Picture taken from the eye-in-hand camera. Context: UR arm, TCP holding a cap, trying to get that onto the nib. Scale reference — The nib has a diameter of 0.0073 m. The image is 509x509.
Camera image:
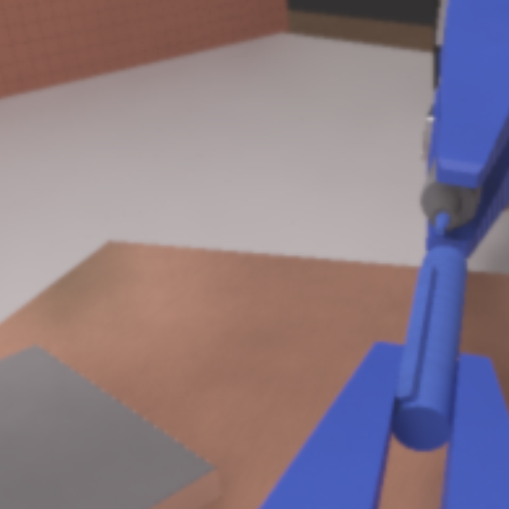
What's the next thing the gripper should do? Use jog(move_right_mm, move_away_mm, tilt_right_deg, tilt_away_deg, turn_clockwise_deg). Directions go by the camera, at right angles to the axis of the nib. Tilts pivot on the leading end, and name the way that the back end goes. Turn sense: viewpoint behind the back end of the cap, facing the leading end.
jog(-3.4, -2.1, -4, -2, 0)
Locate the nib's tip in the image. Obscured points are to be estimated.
(439, 231)
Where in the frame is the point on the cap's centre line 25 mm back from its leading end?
(435, 327)
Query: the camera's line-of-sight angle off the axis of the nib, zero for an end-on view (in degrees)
26
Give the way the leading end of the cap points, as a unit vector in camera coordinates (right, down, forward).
[0.11, -0.56, 0.82]
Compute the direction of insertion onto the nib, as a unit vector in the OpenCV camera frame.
[0.17, -0.51, 0.84]
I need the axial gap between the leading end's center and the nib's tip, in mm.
11.7
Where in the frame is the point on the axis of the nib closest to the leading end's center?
(432, 253)
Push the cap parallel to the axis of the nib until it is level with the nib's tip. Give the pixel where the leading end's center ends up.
(451, 243)
